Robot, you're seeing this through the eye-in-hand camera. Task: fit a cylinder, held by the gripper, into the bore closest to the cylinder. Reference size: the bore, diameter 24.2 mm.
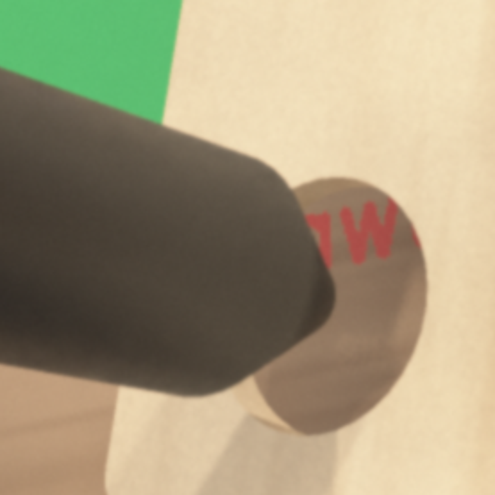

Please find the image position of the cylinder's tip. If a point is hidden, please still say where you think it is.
(306, 299)

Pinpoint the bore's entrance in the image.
(318, 304)

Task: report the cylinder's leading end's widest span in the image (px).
74 px

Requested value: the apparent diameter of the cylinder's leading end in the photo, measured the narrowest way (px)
57 px

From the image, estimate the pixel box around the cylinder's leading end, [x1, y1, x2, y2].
[276, 263, 336, 335]

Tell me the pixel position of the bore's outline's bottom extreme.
(282, 432)

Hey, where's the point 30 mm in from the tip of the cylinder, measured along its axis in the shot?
(46, 230)

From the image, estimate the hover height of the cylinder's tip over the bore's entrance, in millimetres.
3.2 mm

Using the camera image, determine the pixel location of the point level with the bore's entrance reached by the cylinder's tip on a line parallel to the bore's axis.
(329, 305)

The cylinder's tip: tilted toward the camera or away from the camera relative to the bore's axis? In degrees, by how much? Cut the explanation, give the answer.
0°

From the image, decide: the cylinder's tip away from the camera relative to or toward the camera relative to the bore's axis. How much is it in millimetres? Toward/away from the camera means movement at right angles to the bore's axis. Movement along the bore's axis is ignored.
Toward, 1.2 mm
